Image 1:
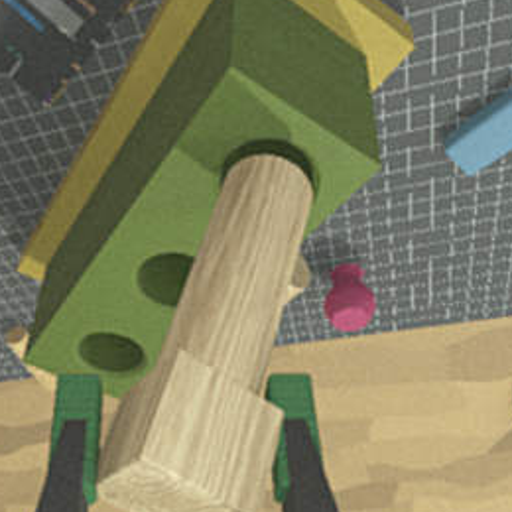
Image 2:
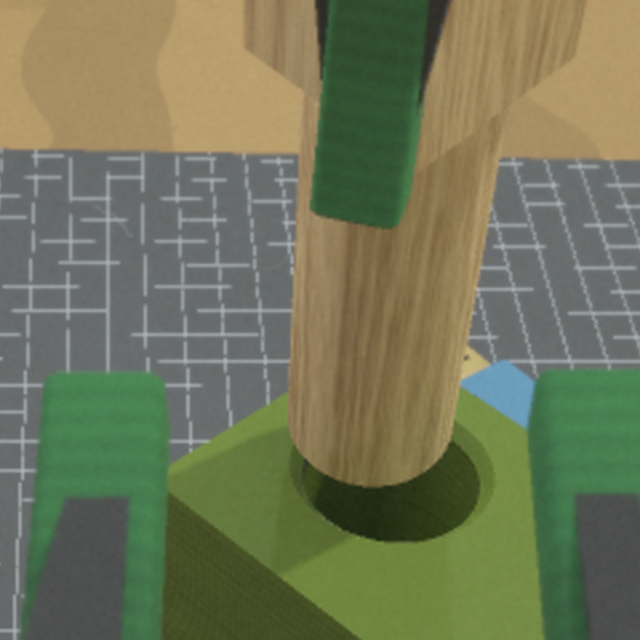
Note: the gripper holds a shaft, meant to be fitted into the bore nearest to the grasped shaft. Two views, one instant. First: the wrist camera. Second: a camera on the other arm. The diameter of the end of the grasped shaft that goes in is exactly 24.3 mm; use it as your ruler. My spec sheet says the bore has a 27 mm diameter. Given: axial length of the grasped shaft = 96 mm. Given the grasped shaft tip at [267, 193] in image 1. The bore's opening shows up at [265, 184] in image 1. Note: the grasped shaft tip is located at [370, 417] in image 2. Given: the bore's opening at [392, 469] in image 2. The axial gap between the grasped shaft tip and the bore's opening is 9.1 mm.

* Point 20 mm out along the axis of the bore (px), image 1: [265, 233]
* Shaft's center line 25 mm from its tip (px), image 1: [246, 258]
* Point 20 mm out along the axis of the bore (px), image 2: [407, 367]
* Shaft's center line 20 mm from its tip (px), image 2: [379, 331]
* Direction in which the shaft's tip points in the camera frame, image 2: [-0.05, 0.56, 0.83]
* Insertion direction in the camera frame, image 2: [-0.08, 0.72, 0.69]
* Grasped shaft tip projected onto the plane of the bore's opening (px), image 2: [364, 462]
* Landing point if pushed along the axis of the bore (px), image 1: [267, 172]
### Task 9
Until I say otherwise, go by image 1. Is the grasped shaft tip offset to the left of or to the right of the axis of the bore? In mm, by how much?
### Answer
0.5 mm right
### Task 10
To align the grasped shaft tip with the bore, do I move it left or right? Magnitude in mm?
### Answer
0.5 mm left
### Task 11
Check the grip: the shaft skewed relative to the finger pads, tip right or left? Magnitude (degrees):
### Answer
17° right
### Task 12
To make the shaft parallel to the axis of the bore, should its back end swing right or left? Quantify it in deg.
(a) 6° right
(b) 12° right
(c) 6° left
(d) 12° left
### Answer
b
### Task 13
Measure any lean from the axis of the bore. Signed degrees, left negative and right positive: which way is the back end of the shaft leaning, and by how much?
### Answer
-12°
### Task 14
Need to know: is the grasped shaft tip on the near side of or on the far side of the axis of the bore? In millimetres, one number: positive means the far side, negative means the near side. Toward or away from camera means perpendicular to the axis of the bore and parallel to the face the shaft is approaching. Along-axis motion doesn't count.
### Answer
-4.3
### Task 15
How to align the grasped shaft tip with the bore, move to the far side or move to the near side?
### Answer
Far side
